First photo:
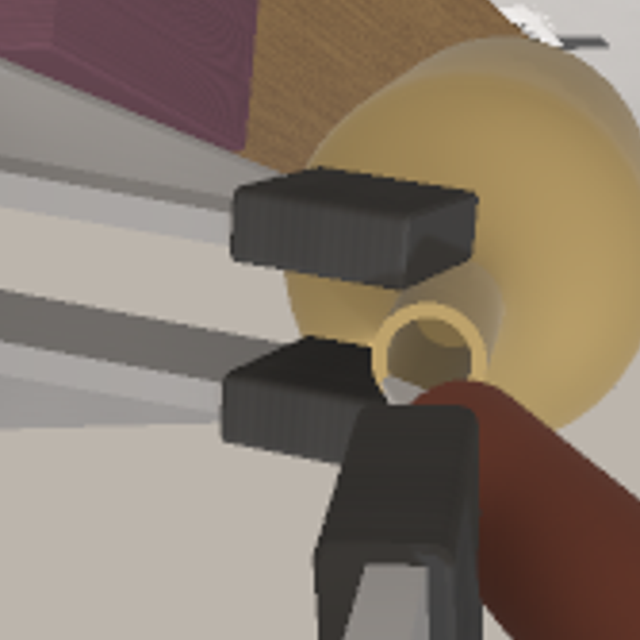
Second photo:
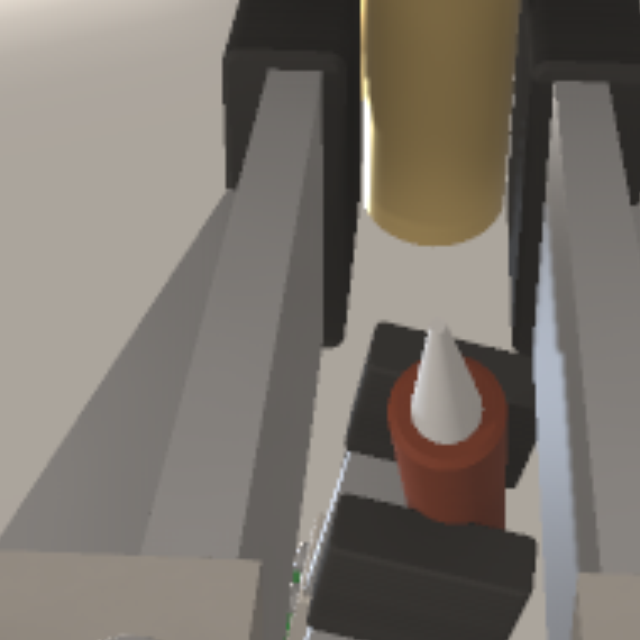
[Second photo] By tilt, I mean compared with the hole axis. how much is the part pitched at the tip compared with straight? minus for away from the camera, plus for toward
+19°

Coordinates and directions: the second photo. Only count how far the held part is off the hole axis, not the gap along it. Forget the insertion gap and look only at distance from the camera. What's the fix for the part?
Move it away from the camera.

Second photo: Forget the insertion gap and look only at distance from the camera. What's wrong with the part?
Too close to the camera.

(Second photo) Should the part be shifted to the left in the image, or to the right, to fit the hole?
It should be shifted to the left.

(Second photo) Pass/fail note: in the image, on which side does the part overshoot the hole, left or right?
Right

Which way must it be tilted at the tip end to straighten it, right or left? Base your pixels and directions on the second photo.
right

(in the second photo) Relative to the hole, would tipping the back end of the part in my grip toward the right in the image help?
No

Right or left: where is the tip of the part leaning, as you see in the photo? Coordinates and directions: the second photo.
left
